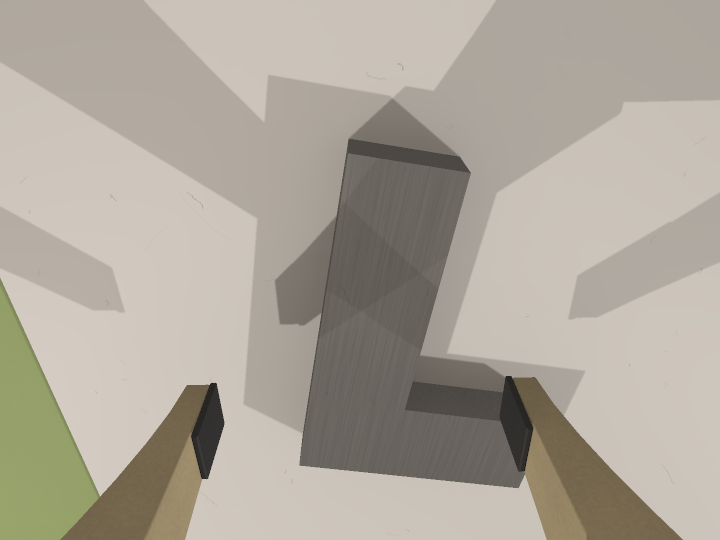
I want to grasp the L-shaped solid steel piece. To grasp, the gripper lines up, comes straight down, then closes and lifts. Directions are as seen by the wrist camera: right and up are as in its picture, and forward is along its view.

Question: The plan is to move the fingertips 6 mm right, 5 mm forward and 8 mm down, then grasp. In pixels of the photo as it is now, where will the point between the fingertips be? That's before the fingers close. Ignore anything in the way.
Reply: [383, 424]

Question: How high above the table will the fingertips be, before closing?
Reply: 21 mm

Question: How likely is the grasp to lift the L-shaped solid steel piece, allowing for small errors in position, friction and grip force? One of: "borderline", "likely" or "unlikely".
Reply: unlikely
